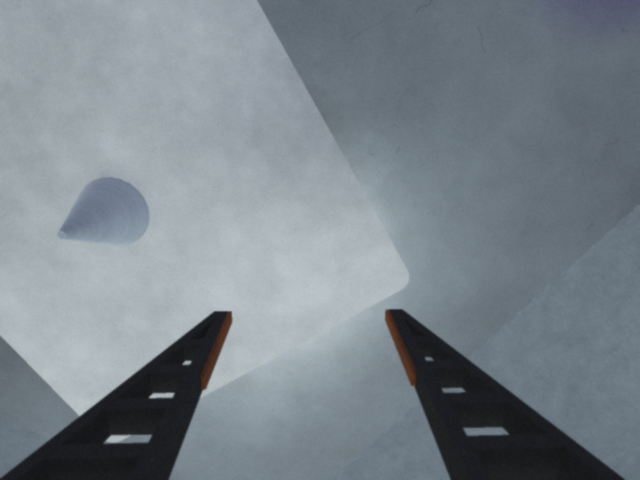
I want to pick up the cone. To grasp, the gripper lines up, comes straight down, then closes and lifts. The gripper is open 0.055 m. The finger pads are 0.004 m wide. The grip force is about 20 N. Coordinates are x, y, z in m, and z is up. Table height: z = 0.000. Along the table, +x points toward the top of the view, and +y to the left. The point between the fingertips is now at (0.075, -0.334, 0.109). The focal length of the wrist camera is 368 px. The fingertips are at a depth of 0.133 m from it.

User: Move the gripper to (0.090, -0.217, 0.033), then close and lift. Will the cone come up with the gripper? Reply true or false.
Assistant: true
